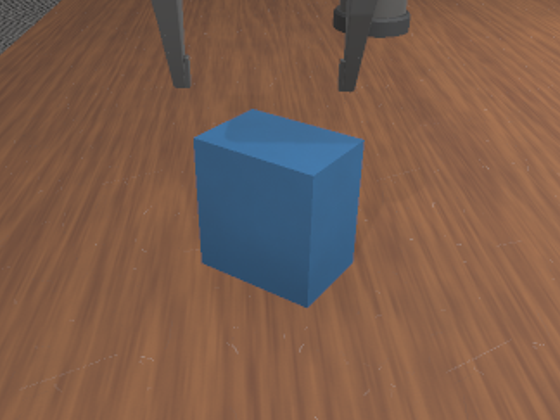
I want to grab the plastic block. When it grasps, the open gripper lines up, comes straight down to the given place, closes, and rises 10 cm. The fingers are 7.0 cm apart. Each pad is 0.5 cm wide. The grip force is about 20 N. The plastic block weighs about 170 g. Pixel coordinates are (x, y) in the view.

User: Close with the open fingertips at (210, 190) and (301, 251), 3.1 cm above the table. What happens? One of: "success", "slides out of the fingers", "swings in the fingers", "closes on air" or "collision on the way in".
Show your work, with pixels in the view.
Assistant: Way in: a finger hits the plastic block at (311, 174).
Answer: collision on the way in
